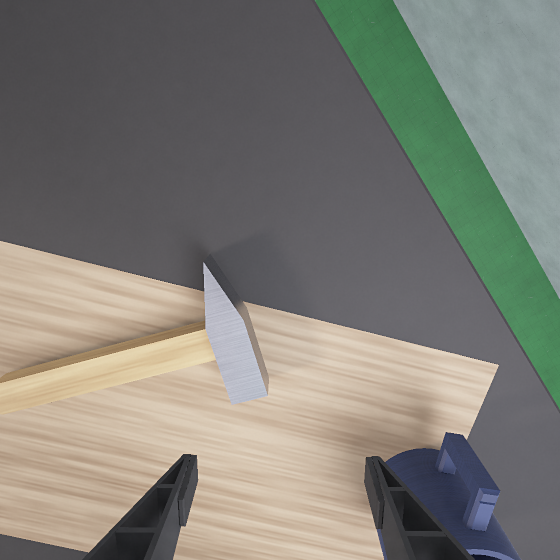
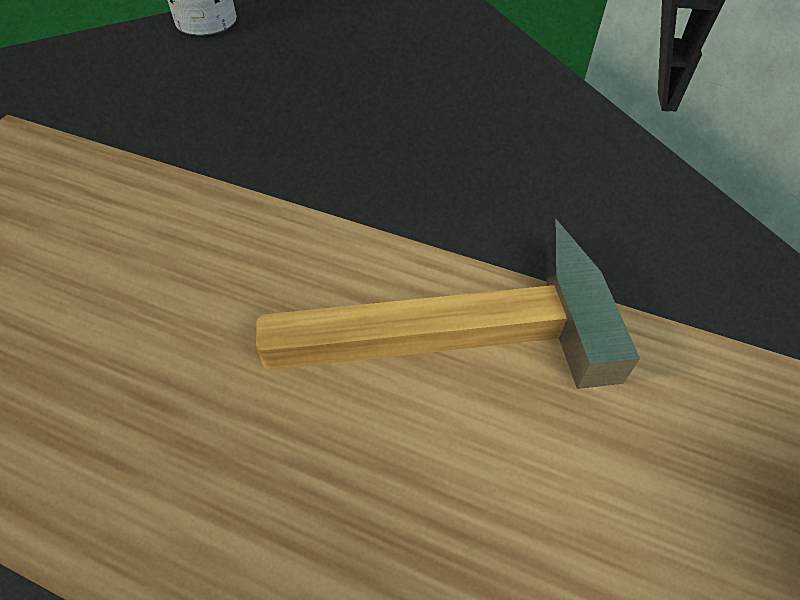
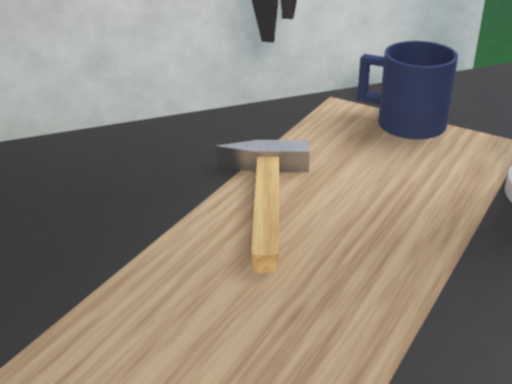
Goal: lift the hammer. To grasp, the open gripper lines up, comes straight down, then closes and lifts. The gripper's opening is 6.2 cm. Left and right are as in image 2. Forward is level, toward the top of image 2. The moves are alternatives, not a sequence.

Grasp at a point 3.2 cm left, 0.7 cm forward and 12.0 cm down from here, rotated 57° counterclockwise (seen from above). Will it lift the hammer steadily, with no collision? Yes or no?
Yes

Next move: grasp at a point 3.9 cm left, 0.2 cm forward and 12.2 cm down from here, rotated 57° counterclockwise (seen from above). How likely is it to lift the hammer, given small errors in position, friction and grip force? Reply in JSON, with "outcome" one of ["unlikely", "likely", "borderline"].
{"outcome": "likely"}

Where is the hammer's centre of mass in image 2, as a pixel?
(565, 312)

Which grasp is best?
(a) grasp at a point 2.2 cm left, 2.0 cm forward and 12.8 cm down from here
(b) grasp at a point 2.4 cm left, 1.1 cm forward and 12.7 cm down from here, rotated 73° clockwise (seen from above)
(a)

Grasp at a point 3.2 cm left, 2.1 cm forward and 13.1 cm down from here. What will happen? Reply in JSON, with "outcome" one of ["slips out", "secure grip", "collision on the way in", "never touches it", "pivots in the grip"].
{"outcome": "secure grip"}

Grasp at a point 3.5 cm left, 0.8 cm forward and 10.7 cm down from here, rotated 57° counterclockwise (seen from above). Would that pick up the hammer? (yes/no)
no
